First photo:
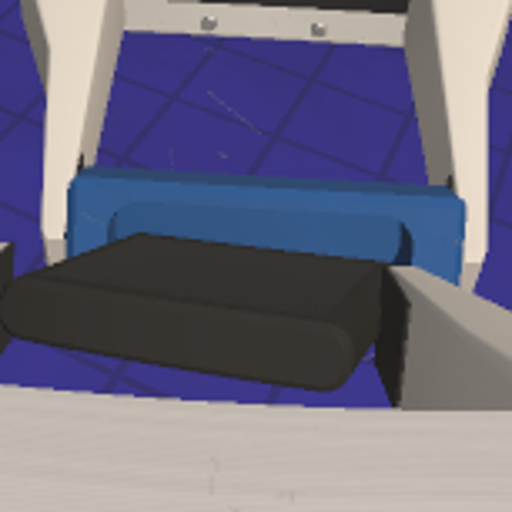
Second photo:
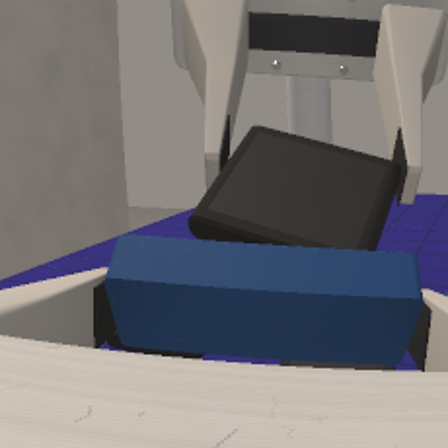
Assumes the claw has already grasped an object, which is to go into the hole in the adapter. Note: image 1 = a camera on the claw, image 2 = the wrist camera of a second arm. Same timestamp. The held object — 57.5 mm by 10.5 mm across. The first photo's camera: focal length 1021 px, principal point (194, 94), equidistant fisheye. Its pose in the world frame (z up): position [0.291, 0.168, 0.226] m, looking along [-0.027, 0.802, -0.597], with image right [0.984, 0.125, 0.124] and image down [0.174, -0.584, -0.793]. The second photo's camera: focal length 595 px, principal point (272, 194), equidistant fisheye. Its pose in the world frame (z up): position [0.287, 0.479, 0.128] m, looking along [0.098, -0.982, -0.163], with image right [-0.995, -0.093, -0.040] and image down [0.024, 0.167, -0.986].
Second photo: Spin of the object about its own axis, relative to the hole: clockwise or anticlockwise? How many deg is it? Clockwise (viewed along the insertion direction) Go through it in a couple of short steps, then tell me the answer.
Across its leading end, its midline runs from (190, 227) to (360, 280)
Matched to the hole, that would run from (190, 227) to (360, 280)
So it's rolled about 0°
Answer: 0°

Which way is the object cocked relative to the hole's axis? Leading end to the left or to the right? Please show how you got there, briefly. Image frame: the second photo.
Leading end at (272, 253)
50 mm back along its center line: (323, 154)
If it were straight, that would be at (280, 150)
The difference has a component of 42.6 px to the right
At about 2.79 px/mm, that's 42.6 / 2.79 = 15.3 mm
Its back end leans asin(15.3 / 50) = 18° that way, so its leading end points to the left
Answer: left

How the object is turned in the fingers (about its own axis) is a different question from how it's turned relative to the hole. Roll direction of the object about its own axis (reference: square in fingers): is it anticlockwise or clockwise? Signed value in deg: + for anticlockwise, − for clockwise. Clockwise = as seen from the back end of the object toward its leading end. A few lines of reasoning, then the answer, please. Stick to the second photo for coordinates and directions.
Across its leading end, its midline runs from (190, 227) to (360, 280)
Square in the fingers, that would run from (190, 227) to (360, 281)
So it's rolled about 0°
Answer: 0

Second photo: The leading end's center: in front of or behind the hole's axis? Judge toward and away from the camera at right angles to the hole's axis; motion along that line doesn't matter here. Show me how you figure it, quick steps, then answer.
The second photo: leading end at (272, 253), hole at (270, 268)
The first photo: leading end at (259, 272), hole at (260, 247)
Let g be the gap along the axis, d the offset away from the second photo's camera, and s the offset to the right in the second photo
s ≈ 0.2 mm
In the second photo it looks 4.6 mm out along the axis: 0.76 g - 0.65 d = 4.6
In the first photo it looks 4.8 mm out along the axis: 0.22 g + 0.96 d - 0.15 s = 4.8
Solving: g = 8.7 mm, d = 3.0 mm
Answer: behind

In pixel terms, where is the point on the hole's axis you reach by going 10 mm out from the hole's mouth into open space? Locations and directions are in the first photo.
(261, 258)

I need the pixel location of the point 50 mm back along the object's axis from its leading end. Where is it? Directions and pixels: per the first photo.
(166, 332)

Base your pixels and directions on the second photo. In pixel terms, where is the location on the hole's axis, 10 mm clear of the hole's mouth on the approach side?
(272, 243)

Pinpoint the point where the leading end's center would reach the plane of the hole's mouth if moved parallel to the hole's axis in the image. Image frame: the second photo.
(270, 275)

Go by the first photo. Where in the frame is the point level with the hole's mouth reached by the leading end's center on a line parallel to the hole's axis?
(258, 262)
